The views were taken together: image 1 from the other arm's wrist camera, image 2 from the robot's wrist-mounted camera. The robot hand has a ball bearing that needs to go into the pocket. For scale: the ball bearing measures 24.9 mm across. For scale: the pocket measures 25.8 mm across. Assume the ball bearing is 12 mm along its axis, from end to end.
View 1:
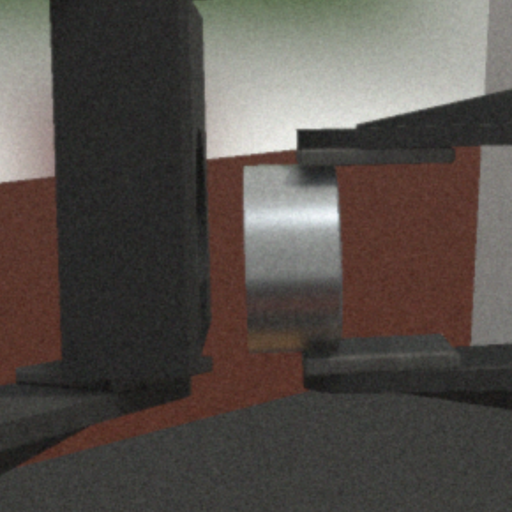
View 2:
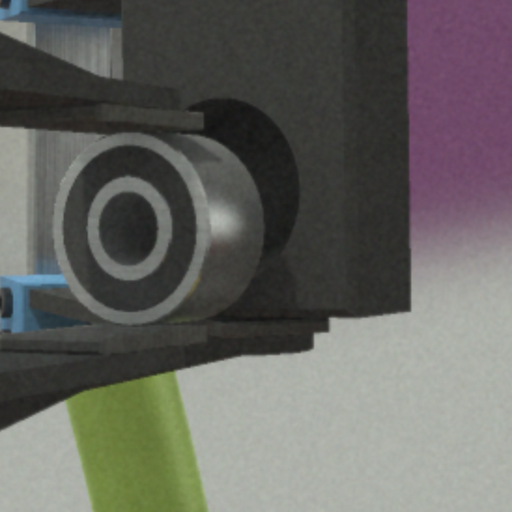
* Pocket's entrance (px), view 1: [201, 223]
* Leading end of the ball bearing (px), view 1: [247, 259]
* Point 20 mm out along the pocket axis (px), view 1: [352, 218]
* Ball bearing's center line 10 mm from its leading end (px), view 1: [322, 256]
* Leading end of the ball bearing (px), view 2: [186, 227]
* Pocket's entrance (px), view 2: [219, 191]
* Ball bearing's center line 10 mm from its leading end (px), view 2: [137, 228]
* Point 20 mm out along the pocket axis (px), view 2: [124, 189]
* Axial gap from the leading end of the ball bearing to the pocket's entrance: 5.8 mm
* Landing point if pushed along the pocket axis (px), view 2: [211, 227]
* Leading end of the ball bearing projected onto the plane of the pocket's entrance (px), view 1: [202, 261]

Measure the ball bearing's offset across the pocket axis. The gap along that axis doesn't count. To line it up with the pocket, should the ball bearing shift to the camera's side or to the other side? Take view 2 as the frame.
the camera's side

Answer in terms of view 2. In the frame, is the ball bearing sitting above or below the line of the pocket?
Below

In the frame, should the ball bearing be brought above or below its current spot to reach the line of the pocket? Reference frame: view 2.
Above
